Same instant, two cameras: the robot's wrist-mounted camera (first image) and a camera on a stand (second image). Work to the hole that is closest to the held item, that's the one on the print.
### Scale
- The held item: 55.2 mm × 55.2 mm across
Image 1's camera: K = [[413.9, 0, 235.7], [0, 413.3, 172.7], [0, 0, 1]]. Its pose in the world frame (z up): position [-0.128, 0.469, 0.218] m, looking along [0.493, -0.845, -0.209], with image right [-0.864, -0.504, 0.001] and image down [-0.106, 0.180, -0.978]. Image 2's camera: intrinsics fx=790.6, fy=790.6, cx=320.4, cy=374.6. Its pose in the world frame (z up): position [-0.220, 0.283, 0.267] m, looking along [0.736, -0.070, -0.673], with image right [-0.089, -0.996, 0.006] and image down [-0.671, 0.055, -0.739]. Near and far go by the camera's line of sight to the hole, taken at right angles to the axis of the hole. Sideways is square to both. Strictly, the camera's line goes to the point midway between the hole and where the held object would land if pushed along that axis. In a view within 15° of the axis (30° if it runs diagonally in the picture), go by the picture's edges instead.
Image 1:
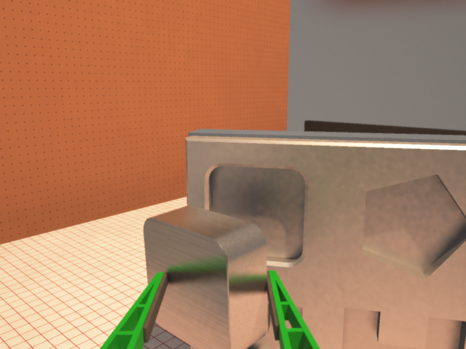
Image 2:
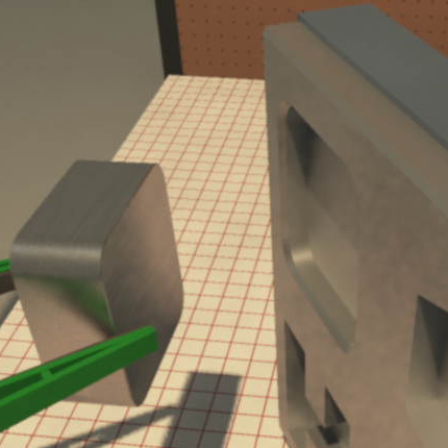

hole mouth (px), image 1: (254, 215)
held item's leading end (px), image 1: (222, 268)
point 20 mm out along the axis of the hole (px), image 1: (248, 227)
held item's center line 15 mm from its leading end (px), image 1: (198, 280)
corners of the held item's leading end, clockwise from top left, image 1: (181, 202), (266, 226), (268, 343), (187, 301)
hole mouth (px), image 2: (315, 228)
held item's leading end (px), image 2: (149, 285)
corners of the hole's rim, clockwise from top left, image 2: (278, 97), (358, 186), (351, 360), (283, 259)
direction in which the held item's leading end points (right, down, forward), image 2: [0.99, 0.07, -0.12]
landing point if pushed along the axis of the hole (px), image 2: (306, 249)
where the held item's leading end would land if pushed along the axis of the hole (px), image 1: (243, 233)

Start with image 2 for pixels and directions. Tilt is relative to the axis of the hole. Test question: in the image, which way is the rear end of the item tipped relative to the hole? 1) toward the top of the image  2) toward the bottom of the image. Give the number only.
1

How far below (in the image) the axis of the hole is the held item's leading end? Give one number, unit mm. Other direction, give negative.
5.5

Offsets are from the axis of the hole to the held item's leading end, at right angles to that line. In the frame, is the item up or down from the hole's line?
It's down from the line in the frame.

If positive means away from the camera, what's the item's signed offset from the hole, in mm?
+11.9 mm

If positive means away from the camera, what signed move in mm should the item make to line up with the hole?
-11.9 mm

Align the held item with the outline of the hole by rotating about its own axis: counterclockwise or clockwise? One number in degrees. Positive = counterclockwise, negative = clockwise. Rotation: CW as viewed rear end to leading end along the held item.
-1

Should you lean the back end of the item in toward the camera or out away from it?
toward

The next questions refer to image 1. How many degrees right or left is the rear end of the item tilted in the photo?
25° left.

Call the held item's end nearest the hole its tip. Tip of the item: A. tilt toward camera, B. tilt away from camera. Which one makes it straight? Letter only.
B
